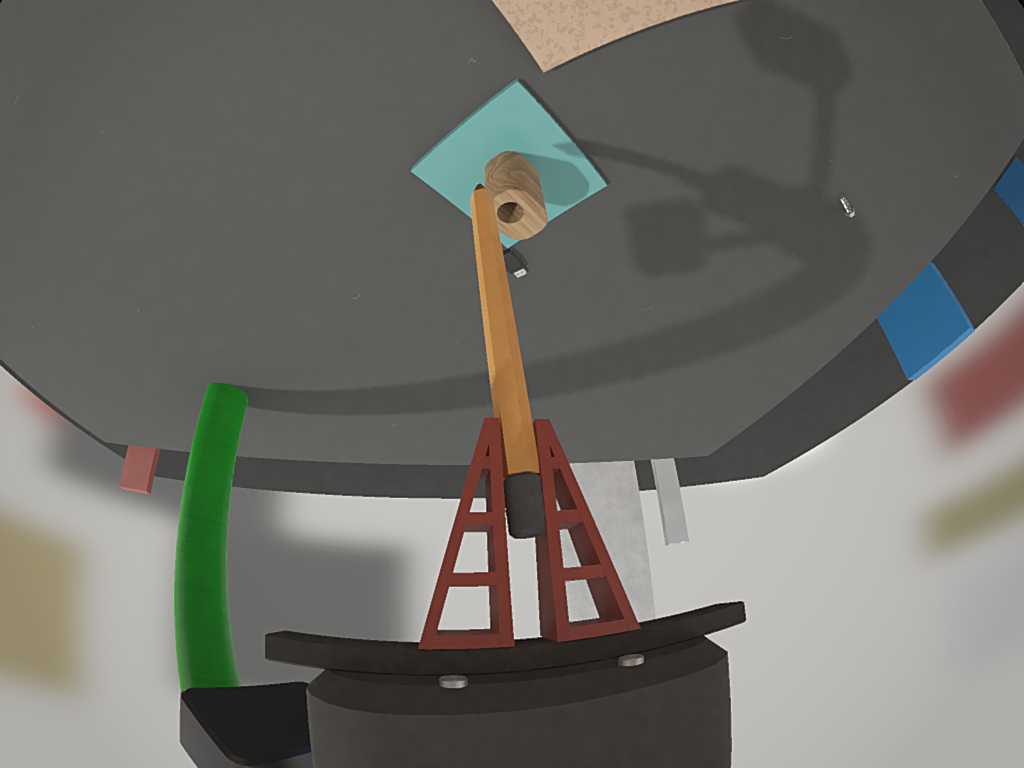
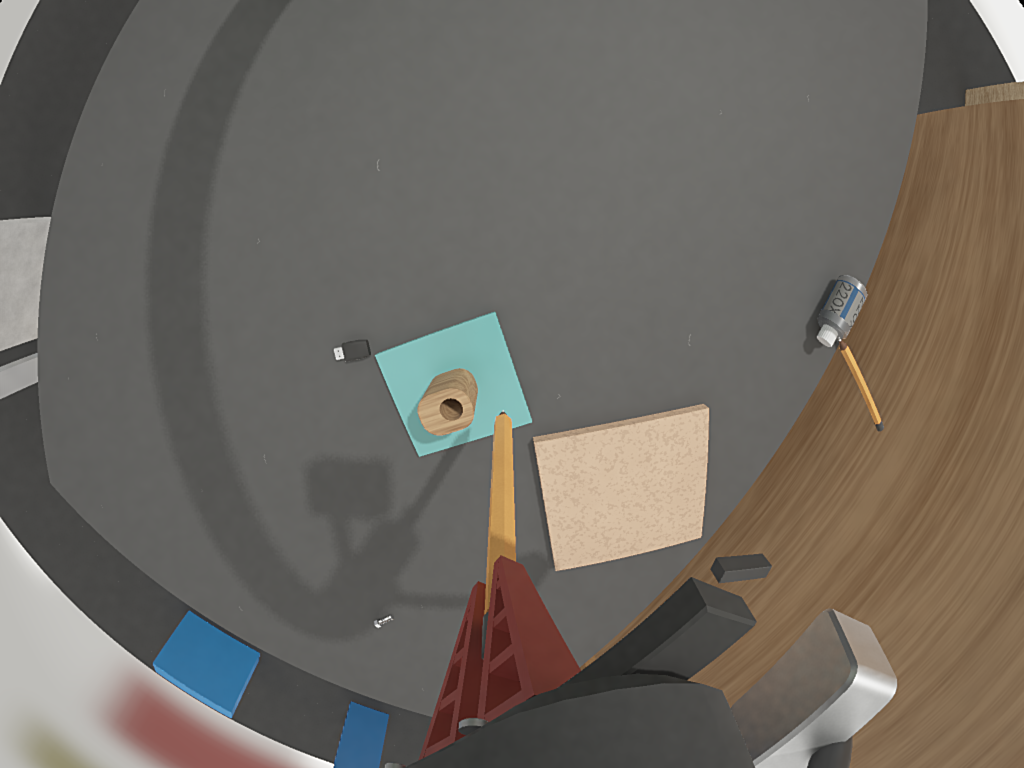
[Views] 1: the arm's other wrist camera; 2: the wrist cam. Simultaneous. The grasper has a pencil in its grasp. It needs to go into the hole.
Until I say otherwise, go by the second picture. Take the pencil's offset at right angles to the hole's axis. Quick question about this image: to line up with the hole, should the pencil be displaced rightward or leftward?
It should be displaced leftward.
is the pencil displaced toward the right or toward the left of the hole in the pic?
toward the right
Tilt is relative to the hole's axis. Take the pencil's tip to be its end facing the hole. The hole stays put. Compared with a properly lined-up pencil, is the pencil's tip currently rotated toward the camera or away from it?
The tip is rotated 4° toward the camera.
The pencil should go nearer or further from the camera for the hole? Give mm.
Further, 8 mm.
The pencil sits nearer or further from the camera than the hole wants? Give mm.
Nearer, 8 mm.
